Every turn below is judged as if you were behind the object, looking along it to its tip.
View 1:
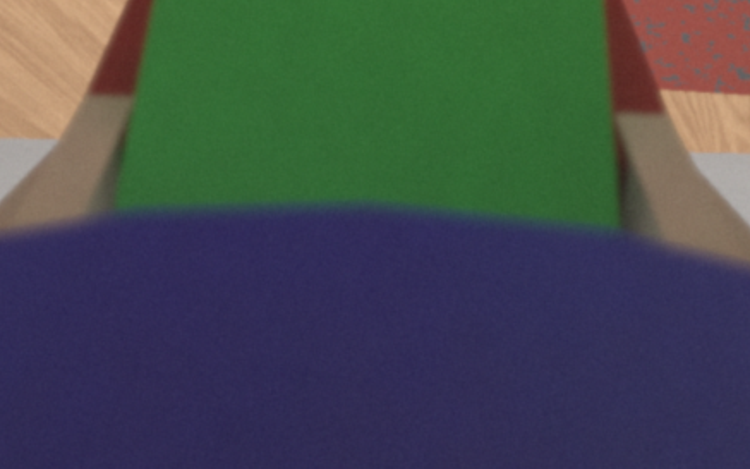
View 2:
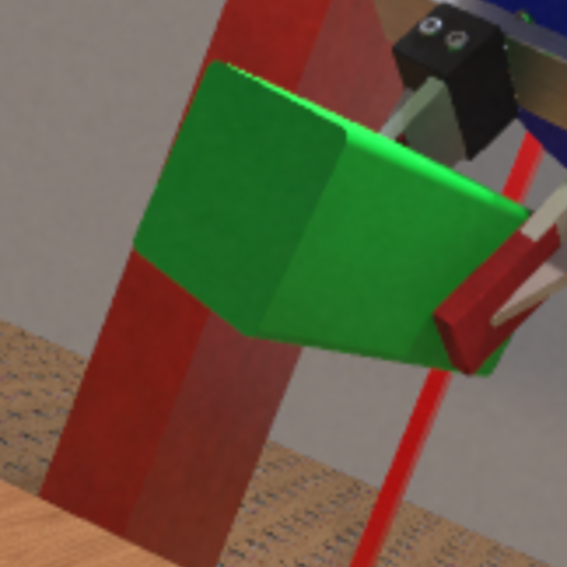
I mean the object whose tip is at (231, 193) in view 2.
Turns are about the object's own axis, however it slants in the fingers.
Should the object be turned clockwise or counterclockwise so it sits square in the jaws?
Counterclockwise
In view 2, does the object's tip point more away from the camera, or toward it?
Toward
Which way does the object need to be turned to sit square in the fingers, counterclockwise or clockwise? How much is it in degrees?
2° counterclockwise
